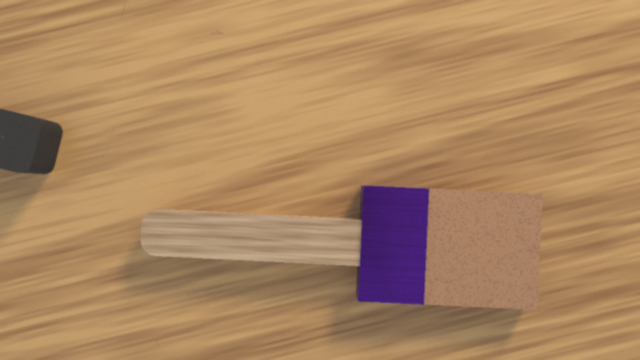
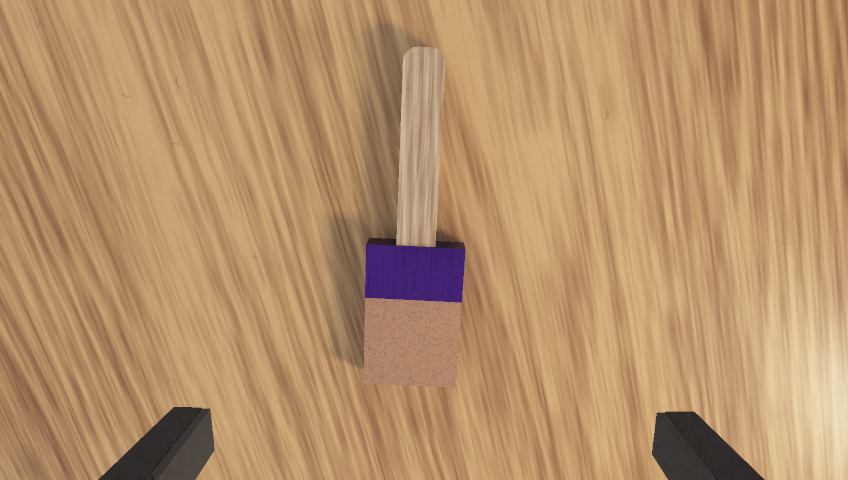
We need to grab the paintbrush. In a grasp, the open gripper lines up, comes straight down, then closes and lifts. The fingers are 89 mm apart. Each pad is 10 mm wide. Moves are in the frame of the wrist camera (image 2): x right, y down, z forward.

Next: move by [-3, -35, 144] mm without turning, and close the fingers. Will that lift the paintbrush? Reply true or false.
true

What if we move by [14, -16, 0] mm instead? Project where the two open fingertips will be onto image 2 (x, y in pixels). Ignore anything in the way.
[282, 351] and [722, 354]

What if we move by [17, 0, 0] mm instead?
[298, 428] and [739, 432]

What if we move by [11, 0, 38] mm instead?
[307, 378] and [631, 381]

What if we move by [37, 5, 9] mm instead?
[397, 436] and [805, 440]

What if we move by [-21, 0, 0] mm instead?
[109, 428] and [548, 432]

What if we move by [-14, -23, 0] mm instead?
[143, 313] and [582, 315]
